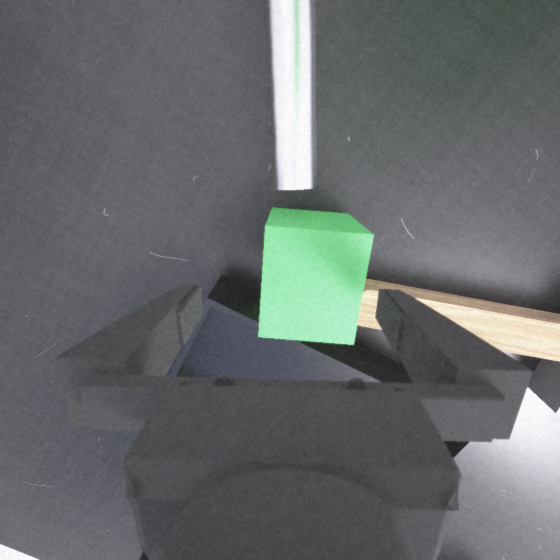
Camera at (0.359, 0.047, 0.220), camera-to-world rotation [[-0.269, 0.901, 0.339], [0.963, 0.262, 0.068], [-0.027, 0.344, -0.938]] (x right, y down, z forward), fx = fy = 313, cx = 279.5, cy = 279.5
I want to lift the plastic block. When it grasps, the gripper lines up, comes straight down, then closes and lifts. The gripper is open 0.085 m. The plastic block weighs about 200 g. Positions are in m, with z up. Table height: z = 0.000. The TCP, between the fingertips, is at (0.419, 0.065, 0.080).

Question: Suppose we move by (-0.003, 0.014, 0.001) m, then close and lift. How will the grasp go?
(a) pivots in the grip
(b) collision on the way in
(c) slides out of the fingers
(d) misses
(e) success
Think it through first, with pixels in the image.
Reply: Open fingertips: (231, 301) and (406, 305)
Their height above the table: 0.081 m
Way in: clear.
Between the pads: nothing. They close 0.011 m short of it.
Answer: d
